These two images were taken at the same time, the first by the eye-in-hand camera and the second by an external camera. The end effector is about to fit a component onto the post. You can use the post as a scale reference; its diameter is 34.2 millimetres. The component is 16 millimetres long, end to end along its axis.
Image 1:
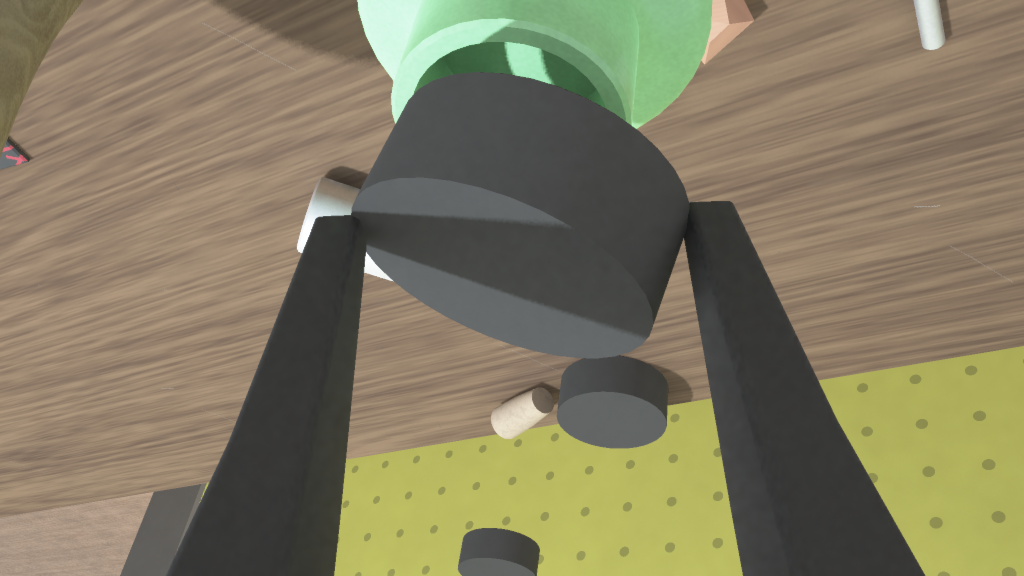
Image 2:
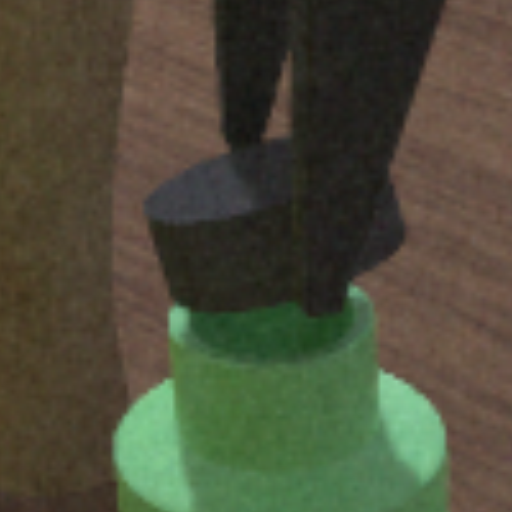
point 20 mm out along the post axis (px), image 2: (264, 206)

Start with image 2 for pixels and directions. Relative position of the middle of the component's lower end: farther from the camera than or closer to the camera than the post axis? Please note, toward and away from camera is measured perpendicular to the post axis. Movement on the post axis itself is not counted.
closer

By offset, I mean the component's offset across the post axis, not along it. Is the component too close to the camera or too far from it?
Too close

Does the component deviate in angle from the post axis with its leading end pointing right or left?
right

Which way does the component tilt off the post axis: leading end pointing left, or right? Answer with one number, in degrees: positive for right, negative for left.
13.4
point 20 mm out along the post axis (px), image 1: (487, 229)
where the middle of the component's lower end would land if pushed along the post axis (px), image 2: (292, 329)
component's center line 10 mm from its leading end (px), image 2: (270, 206)
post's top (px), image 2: (270, 313)
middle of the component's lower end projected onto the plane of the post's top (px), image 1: (552, 115)

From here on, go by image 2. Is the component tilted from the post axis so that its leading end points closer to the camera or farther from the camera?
closer

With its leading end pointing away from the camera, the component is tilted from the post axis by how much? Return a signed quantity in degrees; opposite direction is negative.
-11.1
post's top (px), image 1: (509, 123)
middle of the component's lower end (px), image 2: (288, 264)
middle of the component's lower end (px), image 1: (542, 177)
